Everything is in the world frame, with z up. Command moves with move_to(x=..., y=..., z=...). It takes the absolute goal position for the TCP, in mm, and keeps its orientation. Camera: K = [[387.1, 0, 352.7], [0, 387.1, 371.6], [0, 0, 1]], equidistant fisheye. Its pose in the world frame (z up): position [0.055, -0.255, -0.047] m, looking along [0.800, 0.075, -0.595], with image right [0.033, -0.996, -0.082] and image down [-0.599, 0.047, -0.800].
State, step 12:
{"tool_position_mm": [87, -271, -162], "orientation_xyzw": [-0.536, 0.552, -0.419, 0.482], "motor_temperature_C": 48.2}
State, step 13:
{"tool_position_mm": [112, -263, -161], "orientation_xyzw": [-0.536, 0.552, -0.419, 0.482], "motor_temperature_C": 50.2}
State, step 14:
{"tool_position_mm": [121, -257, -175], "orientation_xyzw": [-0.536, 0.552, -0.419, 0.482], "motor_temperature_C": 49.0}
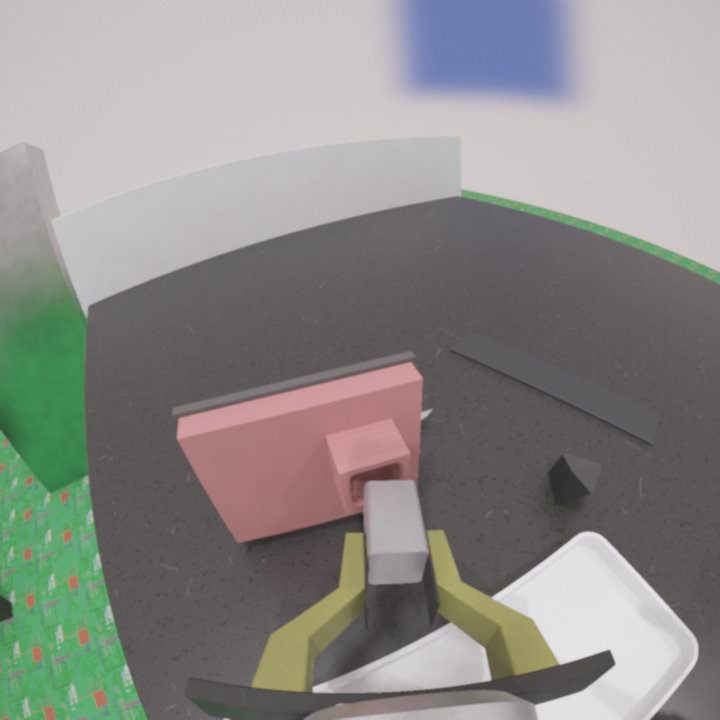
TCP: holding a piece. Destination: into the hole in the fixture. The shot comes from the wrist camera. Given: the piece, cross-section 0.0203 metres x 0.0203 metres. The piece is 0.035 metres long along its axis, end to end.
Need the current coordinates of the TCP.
[121, -257, -175]

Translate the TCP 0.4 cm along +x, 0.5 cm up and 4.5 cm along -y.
move_to(x=125, y=-302, z=-170)

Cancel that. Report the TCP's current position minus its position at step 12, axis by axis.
[34, 14, -13]

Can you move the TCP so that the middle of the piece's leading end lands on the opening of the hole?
move_to(x=128, y=-252, z=-175)
